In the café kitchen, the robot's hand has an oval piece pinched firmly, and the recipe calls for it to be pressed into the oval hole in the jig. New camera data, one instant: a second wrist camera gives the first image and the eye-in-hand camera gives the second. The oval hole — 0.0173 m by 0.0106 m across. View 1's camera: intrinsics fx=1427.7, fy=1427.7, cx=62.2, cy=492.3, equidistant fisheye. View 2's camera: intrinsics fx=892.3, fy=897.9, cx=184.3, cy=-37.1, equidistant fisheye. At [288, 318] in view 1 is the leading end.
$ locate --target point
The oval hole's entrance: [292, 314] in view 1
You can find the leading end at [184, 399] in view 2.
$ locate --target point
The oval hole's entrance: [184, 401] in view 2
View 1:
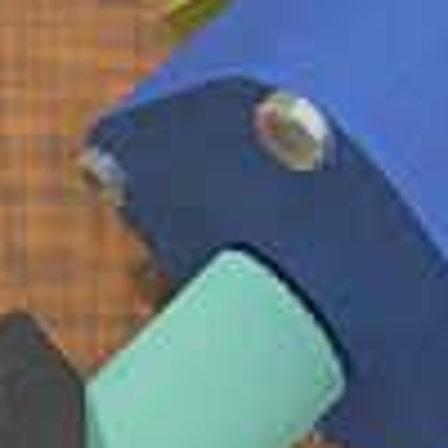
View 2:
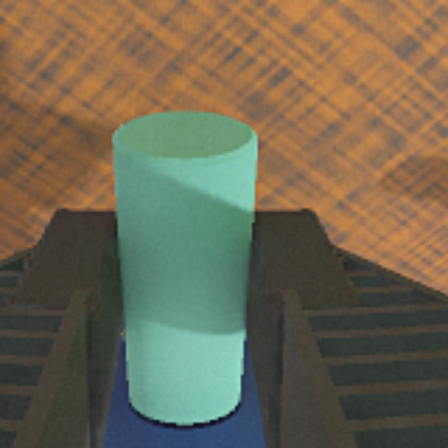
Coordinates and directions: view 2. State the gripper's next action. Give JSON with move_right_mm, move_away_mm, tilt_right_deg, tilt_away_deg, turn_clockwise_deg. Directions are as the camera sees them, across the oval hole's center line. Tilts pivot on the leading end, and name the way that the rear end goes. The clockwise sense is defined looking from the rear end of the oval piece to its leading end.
{"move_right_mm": 0.0, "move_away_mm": -0.1, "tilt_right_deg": 0, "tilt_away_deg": 0, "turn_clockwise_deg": 0}
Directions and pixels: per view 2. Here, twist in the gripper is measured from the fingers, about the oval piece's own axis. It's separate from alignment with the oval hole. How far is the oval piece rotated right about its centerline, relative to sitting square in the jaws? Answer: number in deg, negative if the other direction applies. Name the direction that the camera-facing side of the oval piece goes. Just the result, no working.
0.0
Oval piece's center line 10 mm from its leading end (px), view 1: [213, 395]
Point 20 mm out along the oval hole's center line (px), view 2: [184, 321]
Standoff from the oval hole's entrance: 0.6 mm
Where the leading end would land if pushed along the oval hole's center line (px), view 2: [184, 401]
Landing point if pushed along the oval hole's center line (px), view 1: [292, 314]
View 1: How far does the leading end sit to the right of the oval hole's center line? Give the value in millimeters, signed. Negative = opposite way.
0.0
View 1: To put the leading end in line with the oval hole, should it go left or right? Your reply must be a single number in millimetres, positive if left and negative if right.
0.0
